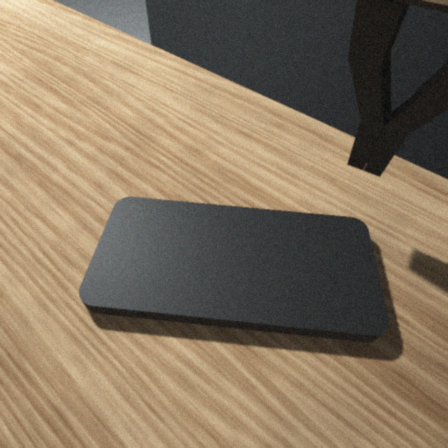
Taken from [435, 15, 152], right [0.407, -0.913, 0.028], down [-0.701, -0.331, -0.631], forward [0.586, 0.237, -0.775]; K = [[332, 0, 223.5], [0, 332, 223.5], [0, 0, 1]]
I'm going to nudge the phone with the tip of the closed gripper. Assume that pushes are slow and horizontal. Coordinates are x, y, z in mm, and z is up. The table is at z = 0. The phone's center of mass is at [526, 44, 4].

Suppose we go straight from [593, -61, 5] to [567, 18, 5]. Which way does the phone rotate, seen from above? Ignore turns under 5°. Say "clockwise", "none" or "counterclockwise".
counterclockwise
